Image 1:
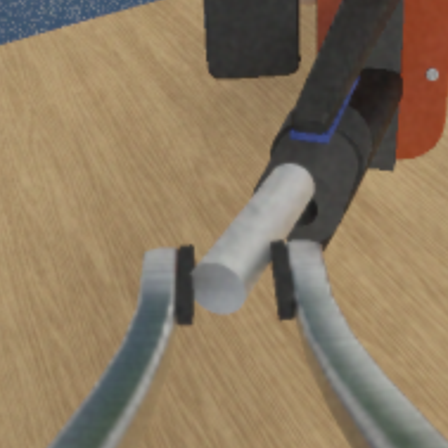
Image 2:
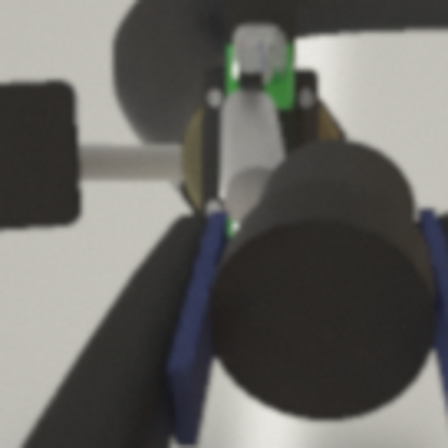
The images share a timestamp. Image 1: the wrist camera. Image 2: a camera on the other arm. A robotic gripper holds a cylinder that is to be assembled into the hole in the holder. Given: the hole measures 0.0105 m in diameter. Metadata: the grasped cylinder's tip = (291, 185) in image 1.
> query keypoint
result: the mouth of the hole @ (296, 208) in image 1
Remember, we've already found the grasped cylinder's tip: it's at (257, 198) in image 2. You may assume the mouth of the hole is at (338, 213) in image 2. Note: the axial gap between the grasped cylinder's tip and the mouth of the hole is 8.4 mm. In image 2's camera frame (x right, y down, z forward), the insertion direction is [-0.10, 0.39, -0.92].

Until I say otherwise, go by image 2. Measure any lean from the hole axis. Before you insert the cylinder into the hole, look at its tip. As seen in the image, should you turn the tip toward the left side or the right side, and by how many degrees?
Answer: The left side, 10 degrees
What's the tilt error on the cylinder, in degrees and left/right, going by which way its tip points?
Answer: 10° right
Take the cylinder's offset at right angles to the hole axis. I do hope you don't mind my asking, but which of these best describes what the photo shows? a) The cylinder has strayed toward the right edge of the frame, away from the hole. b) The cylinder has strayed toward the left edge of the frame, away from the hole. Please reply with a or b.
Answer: b
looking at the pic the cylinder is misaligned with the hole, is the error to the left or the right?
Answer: to the left
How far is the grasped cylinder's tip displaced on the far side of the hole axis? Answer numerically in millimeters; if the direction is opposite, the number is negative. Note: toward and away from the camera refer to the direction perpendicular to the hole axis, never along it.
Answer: 5
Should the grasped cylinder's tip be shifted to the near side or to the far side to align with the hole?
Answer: near side
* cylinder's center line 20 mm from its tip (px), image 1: (261, 226)
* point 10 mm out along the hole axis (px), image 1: (284, 234)
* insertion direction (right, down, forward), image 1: [0.36, -0.39, 0.85]
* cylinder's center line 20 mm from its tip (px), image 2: (252, 153)
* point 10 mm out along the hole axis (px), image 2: (342, 188)
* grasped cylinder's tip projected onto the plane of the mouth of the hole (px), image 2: (248, 220)
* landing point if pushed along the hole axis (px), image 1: (301, 164)
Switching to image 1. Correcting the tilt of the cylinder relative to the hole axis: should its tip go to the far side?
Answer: no
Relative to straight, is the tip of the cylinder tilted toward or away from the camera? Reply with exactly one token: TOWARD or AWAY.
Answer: AWAY
